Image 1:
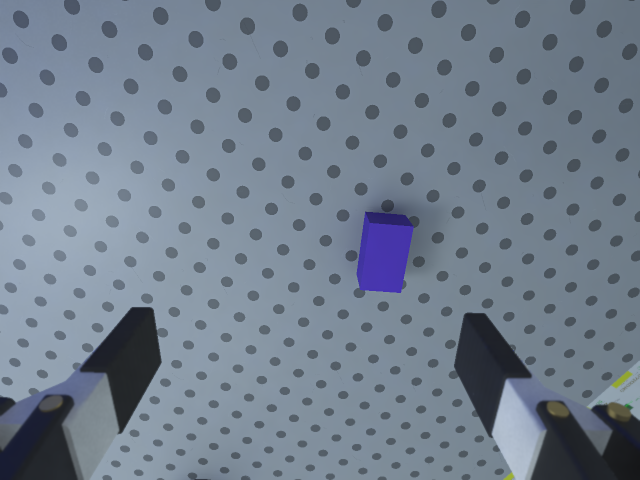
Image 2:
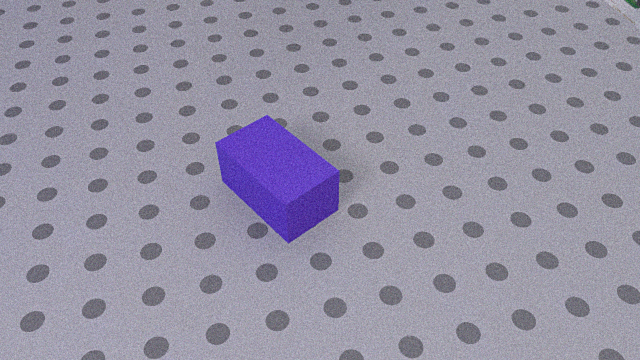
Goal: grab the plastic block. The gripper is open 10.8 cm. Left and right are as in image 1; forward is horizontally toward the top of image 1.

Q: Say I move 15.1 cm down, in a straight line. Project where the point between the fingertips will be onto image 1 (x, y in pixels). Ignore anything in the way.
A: (312, 212)

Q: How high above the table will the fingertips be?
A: 0.3 cm

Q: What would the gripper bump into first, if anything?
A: The plastic block

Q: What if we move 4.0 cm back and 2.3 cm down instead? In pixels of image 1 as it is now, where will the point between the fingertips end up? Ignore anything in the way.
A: (311, 381)

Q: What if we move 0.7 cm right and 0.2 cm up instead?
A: (328, 341)

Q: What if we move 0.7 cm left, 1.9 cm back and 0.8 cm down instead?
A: (291, 366)

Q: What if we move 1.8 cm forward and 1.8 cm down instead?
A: (309, 270)
